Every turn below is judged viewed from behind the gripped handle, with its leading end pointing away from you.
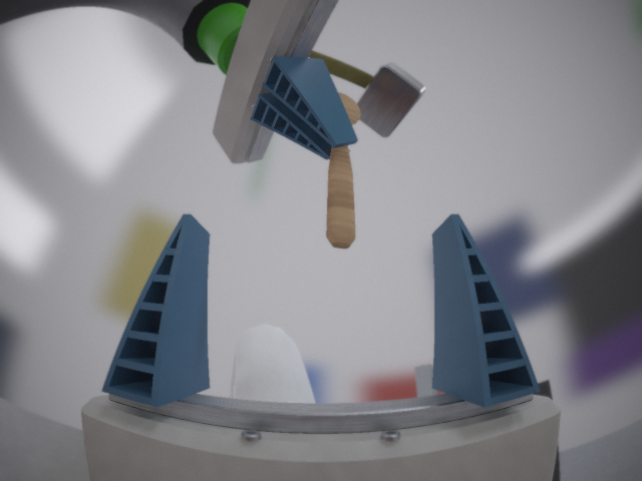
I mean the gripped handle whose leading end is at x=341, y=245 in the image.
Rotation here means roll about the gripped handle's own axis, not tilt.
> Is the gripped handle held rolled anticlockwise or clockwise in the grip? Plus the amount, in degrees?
clockwise, 14°

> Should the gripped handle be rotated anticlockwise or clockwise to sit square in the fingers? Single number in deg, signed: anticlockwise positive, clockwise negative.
14
